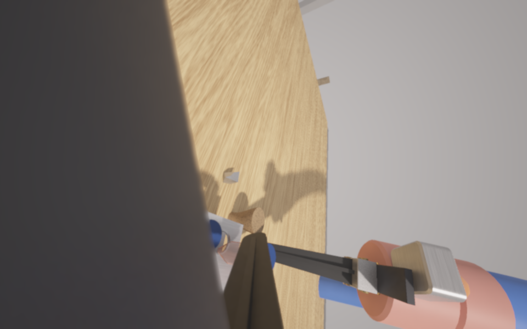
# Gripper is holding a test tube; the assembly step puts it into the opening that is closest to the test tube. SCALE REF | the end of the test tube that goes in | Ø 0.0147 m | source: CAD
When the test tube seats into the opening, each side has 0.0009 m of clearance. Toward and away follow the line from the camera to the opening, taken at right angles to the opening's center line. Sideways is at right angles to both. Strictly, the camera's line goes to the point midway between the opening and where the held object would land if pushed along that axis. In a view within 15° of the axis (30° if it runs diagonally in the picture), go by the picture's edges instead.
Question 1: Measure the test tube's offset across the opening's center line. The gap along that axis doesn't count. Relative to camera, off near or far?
Near
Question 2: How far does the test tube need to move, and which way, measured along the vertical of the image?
6 mm toward the top
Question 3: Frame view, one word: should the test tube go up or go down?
up
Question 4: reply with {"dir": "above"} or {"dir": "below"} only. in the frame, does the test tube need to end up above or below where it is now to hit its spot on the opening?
{"dir": "above"}
